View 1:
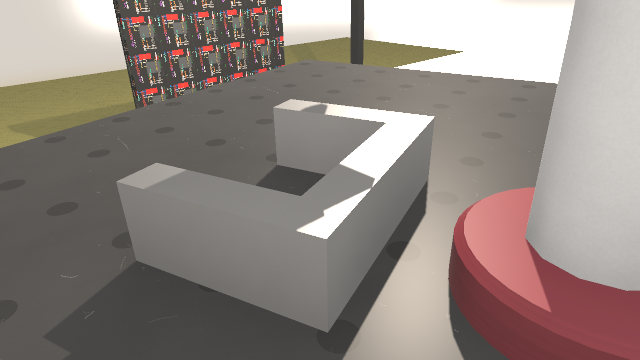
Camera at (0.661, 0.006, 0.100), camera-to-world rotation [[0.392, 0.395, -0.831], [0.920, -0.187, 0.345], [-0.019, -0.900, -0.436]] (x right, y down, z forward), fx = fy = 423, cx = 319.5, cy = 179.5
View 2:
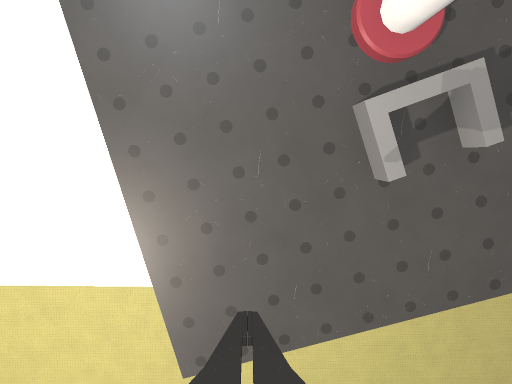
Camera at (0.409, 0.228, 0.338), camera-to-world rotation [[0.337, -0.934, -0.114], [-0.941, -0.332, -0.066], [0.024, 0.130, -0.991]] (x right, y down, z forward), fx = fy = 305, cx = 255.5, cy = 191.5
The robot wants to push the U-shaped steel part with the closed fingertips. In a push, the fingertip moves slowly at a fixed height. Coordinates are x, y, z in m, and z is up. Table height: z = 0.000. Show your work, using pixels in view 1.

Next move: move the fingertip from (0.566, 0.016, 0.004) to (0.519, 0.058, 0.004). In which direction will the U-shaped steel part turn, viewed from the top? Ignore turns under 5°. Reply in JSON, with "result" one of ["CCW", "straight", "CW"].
Center of mass: (325, 184)
Path: (231, 341) to (308, 229)
Looking along the push, its line passes 0.002 m left of the center of mass.
That leaves almost no lever to turn it.
Answer: {"result": "straight"}
